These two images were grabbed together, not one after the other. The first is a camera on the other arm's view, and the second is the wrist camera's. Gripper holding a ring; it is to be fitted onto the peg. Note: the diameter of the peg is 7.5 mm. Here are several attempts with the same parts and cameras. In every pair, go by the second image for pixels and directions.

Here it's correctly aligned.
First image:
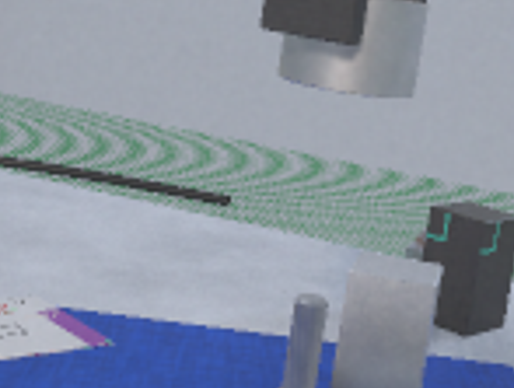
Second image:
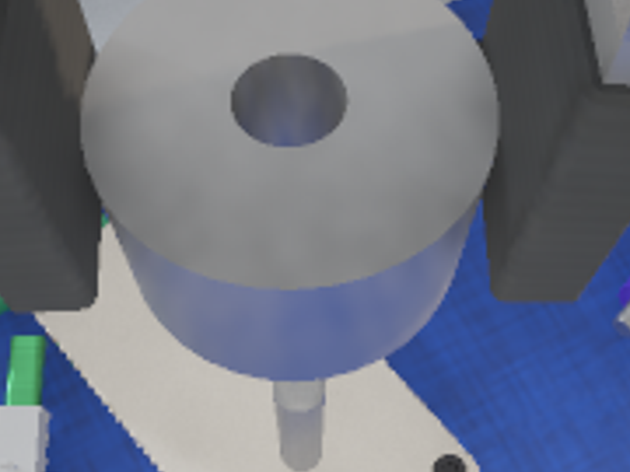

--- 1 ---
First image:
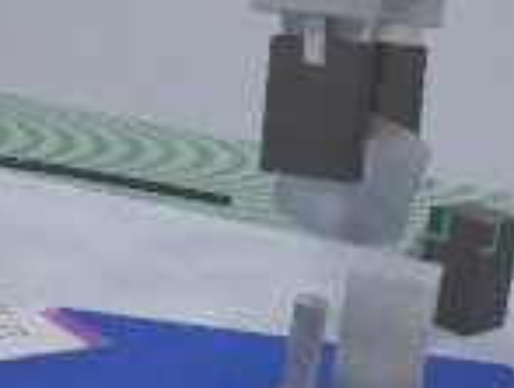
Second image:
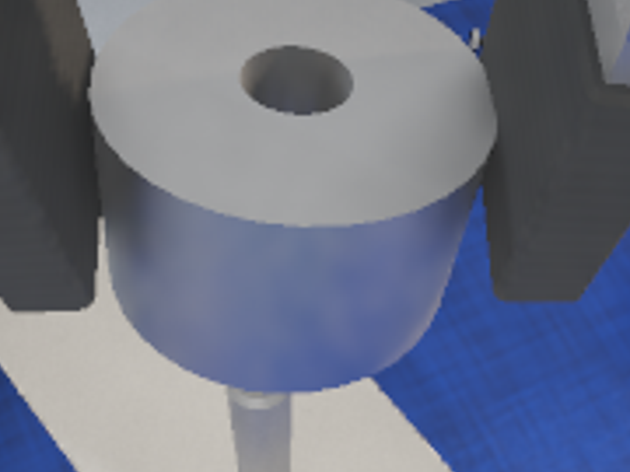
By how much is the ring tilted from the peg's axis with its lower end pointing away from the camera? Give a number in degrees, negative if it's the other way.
-11
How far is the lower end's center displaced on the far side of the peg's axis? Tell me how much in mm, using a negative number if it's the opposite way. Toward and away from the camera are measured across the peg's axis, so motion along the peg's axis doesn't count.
3.3
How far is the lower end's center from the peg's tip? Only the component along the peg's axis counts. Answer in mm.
20.2 mm

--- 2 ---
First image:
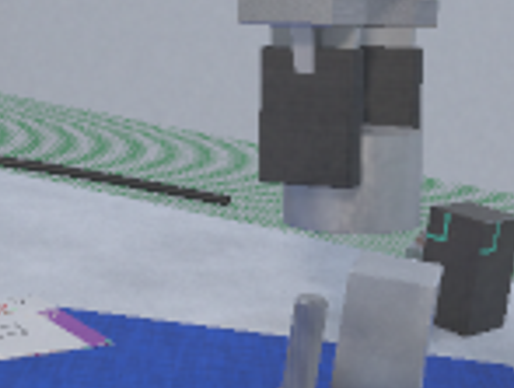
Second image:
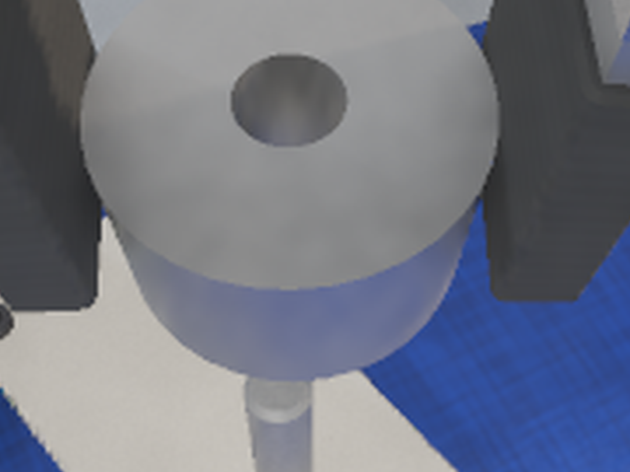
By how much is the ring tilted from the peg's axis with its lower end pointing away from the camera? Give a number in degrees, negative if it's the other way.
8
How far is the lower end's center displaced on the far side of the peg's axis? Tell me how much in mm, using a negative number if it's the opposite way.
7.1
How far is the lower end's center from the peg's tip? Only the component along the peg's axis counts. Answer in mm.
19.2 mm

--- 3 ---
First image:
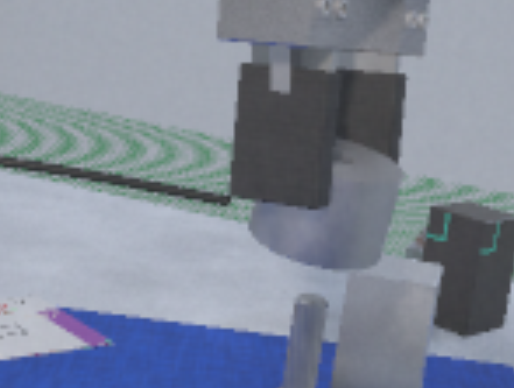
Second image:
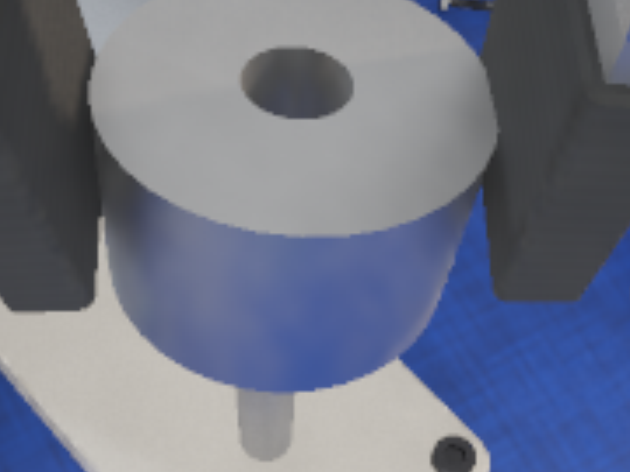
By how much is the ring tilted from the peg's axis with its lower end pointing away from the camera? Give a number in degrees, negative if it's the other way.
-8
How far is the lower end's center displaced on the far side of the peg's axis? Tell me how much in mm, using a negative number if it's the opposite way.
-1.2
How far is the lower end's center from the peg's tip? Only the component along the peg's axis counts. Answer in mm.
12.9 mm
